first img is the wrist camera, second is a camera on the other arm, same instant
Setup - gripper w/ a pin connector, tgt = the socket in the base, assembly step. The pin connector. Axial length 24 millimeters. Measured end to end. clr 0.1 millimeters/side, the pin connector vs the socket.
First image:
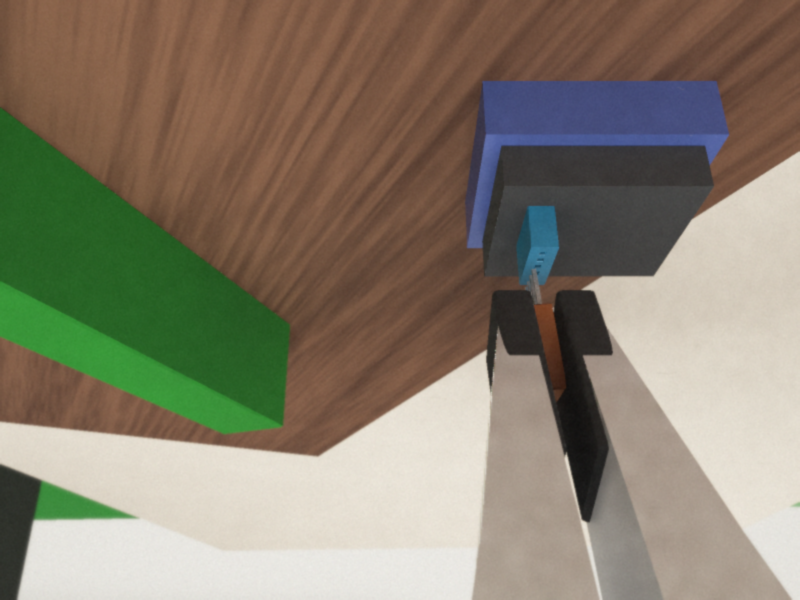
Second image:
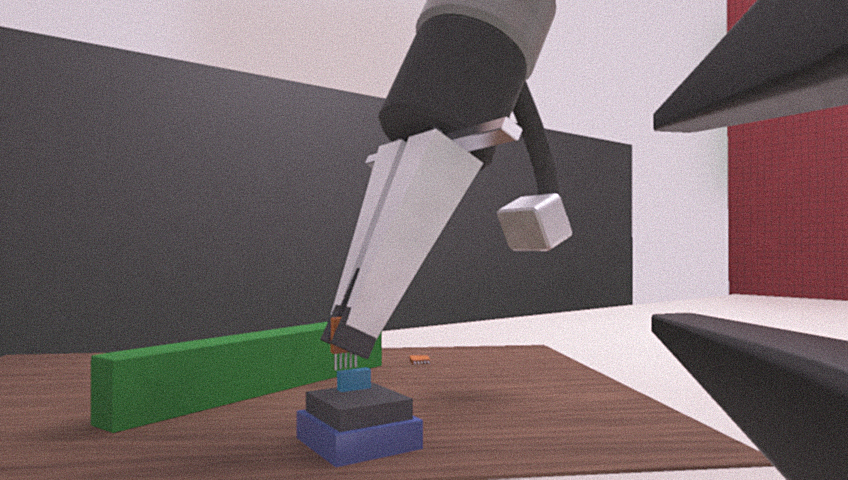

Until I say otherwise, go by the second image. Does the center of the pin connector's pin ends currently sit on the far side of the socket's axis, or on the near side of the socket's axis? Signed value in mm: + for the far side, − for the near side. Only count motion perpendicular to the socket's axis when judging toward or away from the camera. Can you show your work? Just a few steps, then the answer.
The second image: tip at [345, 368], socket at [354, 370]
The first image: tip at [529, 281], socket at [538, 266]
Let g be the gap along the axis, d the offset away from the second image's camera, and s the offset to the right in the second image
s ≈ -4.0 mm
In the second image it looks 1.0 mm out along the axis: 0.98 g + 0.2 d = 1.0
In the first image it looks -1.9 mm across the axis (right is positive): -0.79 d + 0.61 s = -1.9
Solving: g = 1.2 mm, d = -0.7 mm
So: -0.7
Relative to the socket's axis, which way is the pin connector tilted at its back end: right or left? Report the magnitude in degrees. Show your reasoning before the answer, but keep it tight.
Tip at [345, 368]
10 mm back along its center line: [345, 346]
If it were straight, that would be at [345, 346]
The difference has a component of 0.4 px right
At about 2.18 px/mm, that's 0.4 / 2.18 = 0.2 mm
Its back end leans asin(0.2 / 10) = 1° that way, so its tip points left
So: Right, 1 deg
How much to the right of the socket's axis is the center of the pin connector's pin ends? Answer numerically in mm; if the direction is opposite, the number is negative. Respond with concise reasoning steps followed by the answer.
Tip at [345, 368], socket at [354, 370]
Gap along the axis ≈ 1.2 mm
Pushed straight in, it lands at [345, 370]
Its miss has a component of 8.7 px left
Scale that way ≈ 2.17 px/mm
Offset = 8.7 / 2.17 = 4.0 mm
So: -4.0
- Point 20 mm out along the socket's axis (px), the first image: [547, 366]
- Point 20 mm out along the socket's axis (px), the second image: [354, 327]
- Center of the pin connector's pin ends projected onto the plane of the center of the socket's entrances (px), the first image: [528, 276]
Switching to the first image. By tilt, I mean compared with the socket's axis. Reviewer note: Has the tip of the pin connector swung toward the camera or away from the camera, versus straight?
The tip has swung 2° toward the camera.
